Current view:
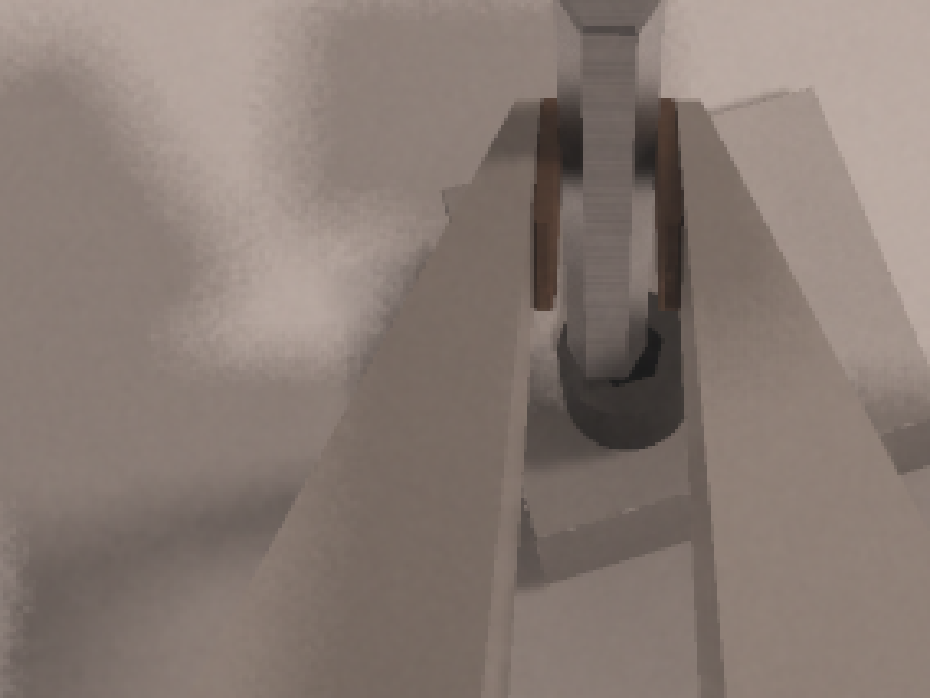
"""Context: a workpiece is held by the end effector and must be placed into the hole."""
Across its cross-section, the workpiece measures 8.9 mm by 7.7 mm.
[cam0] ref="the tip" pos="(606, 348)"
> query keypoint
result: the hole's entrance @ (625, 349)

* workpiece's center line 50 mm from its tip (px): (608, 136)
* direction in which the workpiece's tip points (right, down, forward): [-0.02, 0.54, 0.84]
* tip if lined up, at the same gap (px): (625, 345)
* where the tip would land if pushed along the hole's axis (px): (607, 352)

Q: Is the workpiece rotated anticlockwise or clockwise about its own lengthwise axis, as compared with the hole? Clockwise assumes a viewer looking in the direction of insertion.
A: clockwise

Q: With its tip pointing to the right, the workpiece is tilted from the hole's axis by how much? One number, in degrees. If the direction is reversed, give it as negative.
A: -2

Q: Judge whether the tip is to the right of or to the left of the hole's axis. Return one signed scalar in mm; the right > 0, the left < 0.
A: -2
